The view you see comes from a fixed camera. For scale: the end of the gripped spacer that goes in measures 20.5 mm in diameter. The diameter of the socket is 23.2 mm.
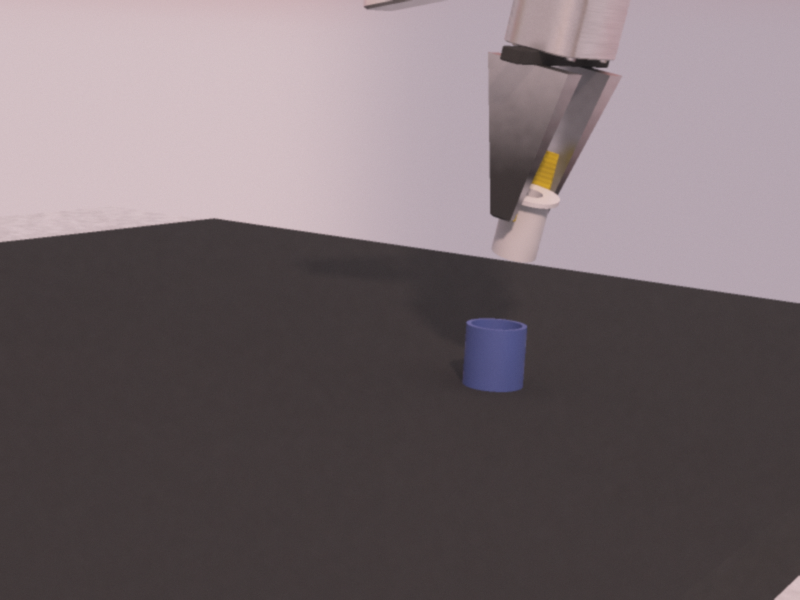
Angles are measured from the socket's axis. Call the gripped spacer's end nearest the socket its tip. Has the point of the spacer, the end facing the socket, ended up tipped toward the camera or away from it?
Away from it

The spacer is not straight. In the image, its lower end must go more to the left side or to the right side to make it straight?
right

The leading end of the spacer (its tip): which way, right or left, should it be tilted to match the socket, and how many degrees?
Right, 10°

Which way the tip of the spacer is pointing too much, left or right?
It points too much to the left.

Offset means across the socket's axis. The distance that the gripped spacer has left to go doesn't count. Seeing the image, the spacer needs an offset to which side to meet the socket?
The left

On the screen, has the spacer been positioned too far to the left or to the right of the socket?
It has been positioned too far to the right.
